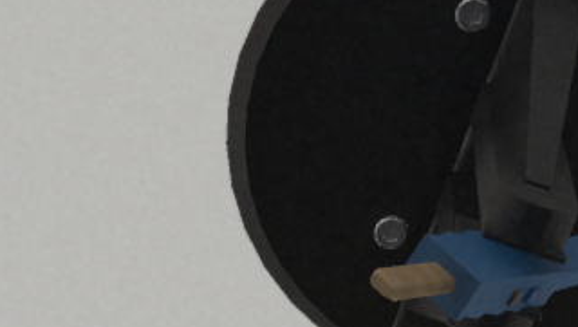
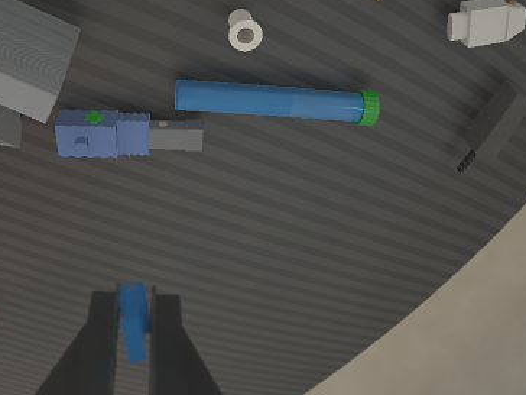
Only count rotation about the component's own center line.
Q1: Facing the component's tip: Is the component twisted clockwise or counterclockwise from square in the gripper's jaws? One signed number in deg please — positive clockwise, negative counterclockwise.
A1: 13
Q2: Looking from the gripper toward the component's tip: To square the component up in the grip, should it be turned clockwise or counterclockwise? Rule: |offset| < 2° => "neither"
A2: clockwise
